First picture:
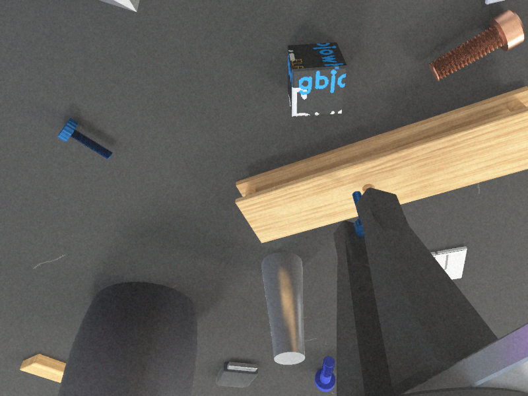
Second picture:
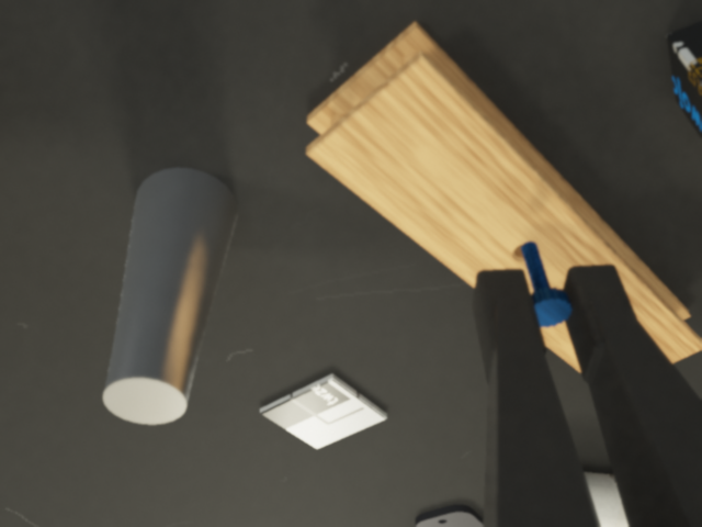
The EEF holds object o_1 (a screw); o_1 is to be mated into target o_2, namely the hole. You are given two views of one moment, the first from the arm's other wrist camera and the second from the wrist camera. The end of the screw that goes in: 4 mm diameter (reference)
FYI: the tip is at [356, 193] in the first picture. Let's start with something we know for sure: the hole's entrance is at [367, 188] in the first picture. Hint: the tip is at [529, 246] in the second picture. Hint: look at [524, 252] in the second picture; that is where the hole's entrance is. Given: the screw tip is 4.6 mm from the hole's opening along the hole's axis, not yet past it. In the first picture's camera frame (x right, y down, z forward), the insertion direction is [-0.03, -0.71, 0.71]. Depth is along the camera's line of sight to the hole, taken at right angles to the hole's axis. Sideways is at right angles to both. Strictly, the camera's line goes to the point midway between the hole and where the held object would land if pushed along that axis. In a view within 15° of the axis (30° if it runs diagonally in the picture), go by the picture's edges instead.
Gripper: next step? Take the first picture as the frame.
Shift the screw 0.5 cm right and 0.4 cm away from the camera. Then guide it straight in.
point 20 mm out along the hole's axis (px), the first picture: [379, 221]
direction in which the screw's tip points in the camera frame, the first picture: [-0.03, -0.71, 0.71]
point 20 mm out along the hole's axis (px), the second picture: [542, 313]
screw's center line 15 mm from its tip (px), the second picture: [543, 293]
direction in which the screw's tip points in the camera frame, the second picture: [-0.03, -0.71, 0.71]
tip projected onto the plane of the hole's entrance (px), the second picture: [525, 233]
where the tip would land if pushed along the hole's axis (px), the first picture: [354, 186]
